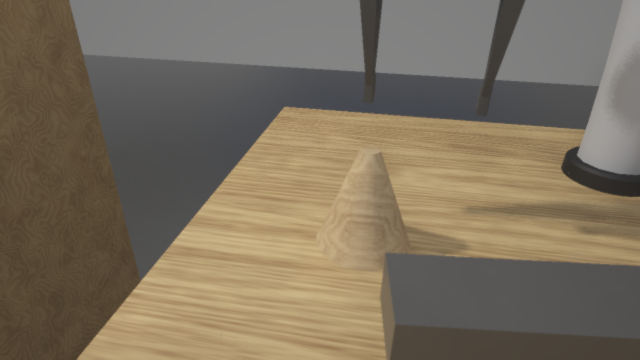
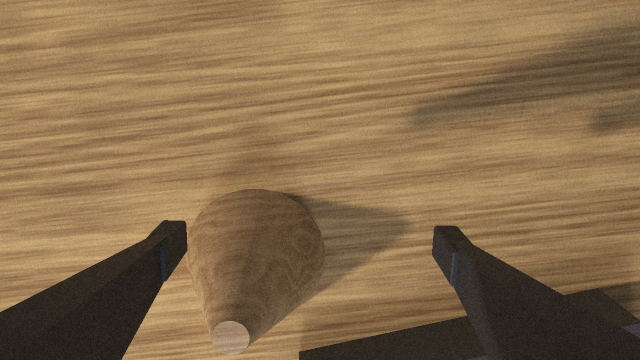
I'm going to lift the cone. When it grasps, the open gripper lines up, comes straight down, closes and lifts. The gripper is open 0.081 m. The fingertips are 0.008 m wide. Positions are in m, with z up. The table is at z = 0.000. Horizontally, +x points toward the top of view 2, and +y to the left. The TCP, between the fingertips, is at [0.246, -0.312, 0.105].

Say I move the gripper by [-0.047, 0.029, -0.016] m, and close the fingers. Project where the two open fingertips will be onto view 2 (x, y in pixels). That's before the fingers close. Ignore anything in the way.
[128, 338] and [340, 341]

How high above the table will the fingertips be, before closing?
0.090 m

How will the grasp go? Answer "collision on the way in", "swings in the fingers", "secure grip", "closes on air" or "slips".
closes on air

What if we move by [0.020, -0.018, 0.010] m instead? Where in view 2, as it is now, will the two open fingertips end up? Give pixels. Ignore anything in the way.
[235, 185] and [503, 190]

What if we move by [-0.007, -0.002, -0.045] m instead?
[220, 215] and [411, 219]

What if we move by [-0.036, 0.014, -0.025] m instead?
[174, 299] and [378, 303]

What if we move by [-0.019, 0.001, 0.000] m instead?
[187, 288] and [426, 292]
